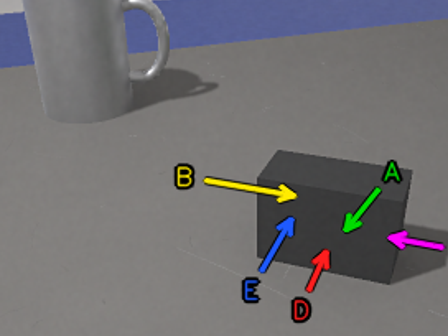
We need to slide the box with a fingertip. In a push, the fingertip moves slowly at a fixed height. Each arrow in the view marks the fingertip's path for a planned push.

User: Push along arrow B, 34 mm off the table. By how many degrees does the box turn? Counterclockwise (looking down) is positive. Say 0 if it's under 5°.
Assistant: 0
